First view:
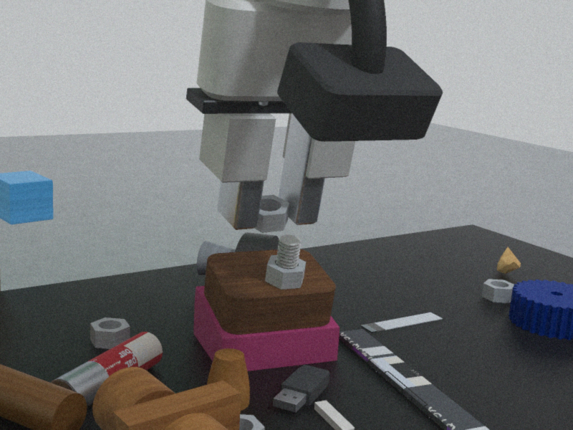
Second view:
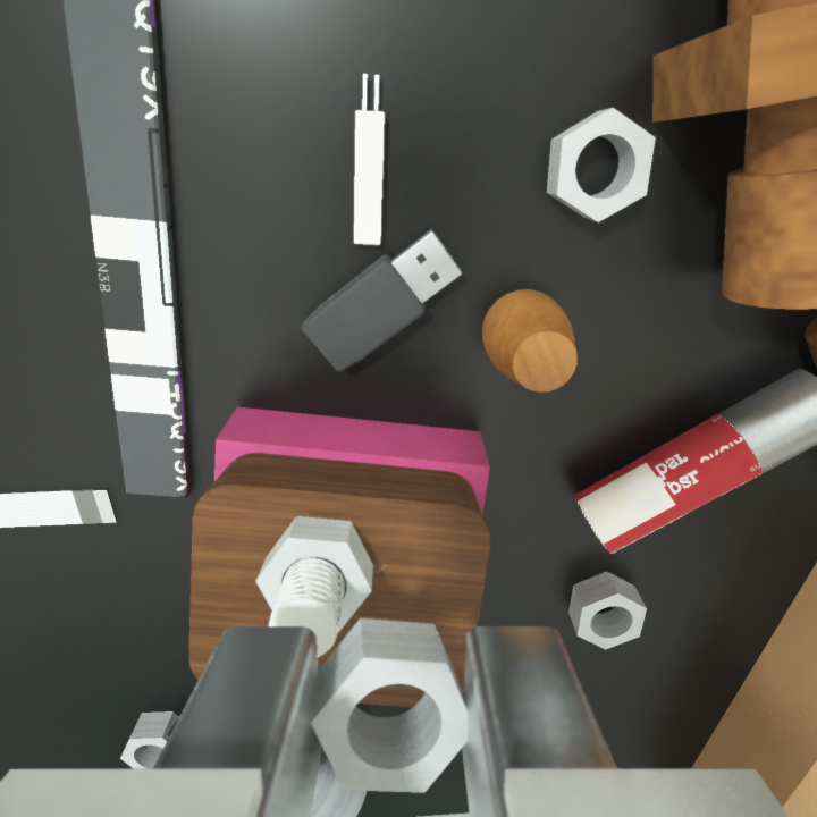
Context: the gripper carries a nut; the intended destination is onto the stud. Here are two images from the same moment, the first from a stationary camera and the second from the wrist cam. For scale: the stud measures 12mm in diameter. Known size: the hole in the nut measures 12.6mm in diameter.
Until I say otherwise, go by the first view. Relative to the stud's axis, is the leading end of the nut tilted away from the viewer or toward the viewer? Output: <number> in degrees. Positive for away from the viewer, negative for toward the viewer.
6
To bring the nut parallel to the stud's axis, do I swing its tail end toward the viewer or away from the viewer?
Away
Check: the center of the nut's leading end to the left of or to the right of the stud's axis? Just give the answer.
Left
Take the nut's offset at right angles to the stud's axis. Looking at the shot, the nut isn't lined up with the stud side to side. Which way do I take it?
Right
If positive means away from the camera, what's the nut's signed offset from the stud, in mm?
-6.4 mm
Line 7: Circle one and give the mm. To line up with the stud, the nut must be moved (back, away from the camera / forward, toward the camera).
Back, away from the camera, 6.4 mm
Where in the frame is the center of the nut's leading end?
[267, 222]
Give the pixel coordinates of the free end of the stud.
[290, 239]
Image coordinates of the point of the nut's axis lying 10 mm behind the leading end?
[268, 205]
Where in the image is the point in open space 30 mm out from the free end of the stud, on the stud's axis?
[297, 186]
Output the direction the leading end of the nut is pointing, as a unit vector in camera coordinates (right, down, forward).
[-0.07, 0.86, 0.51]
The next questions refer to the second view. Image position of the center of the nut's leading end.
[388, 679]
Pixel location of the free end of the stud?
[302, 631]
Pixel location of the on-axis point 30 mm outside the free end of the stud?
[263, 787]
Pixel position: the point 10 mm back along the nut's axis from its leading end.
[394, 726]
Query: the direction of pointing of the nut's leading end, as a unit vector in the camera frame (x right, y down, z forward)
[-0.12, -0.16, 0.98]
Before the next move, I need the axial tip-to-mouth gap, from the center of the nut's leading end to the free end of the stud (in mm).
11.0
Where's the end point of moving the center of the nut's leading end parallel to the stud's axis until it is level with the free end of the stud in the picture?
[388, 634]
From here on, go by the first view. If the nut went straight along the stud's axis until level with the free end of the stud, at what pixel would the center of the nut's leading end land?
[264, 241]
